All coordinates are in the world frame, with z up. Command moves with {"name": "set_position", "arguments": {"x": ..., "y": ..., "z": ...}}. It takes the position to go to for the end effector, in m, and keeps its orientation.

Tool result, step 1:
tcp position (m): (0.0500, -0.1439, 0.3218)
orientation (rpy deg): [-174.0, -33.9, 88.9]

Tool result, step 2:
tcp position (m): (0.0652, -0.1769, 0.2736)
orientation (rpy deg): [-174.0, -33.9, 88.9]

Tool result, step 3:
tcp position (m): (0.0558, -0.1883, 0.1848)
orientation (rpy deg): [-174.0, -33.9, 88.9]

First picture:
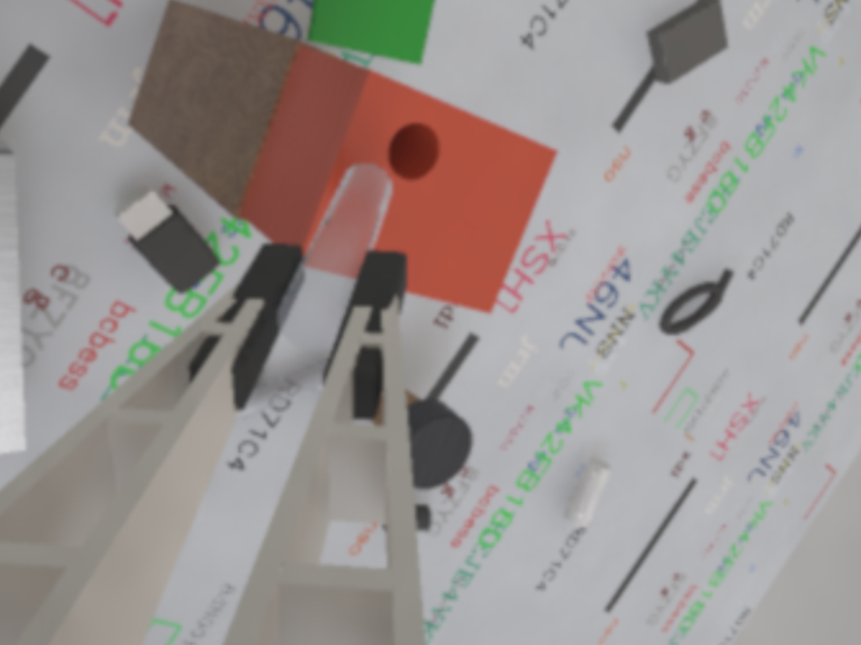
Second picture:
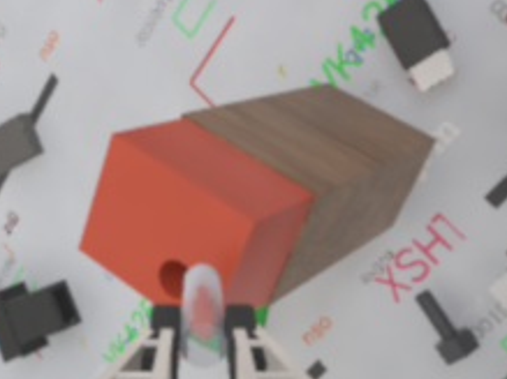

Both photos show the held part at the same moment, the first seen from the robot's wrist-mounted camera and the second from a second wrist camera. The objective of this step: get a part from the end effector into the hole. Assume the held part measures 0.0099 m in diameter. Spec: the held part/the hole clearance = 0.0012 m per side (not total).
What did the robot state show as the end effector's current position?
(0.0558, -0.1883, 0.1848)
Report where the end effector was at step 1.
(0.0500, -0.1439, 0.3218)
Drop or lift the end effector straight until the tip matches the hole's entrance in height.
{"name": "set_position", "arguments": {"x": 0.0558, "y": -0.1883, "z": 0.1782}}
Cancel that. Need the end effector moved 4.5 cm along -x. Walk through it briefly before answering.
Now at (0.0558, -0.1883, 0.1848)
Move by (-0.0450, 0.0000, 0.0000)
x: 0.0558 - 0.0450 = 0.0108
y: -0.1883 + 0.0000 = -0.1883
z: 0.1848 + 0.0000 = 0.1848
Answer: {"name": "set_position", "arguments": {"x": 0.0108, "y": -0.1883, "z": 0.1848}}
